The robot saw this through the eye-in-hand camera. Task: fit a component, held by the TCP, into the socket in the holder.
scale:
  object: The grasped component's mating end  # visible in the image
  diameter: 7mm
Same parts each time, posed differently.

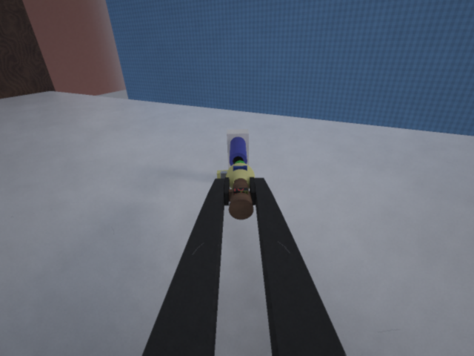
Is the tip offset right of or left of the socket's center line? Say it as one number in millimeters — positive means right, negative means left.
1.1
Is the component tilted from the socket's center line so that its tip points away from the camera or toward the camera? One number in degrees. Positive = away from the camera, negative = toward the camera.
0
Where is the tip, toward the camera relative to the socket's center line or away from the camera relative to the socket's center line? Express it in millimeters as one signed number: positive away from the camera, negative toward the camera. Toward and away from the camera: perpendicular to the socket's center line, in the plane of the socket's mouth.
-0.8
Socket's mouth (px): (238, 161)
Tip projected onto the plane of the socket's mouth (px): (239, 160)

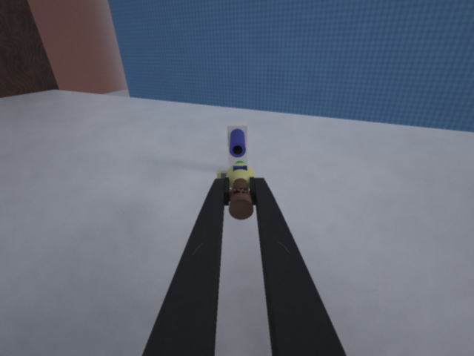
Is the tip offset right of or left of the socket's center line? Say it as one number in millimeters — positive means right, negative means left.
1.4
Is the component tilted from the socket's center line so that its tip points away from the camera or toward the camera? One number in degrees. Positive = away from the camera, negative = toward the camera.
0
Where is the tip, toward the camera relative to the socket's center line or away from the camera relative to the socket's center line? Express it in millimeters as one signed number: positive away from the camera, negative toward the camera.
-0.2
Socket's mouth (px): (237, 150)
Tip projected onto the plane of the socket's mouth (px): (239, 149)
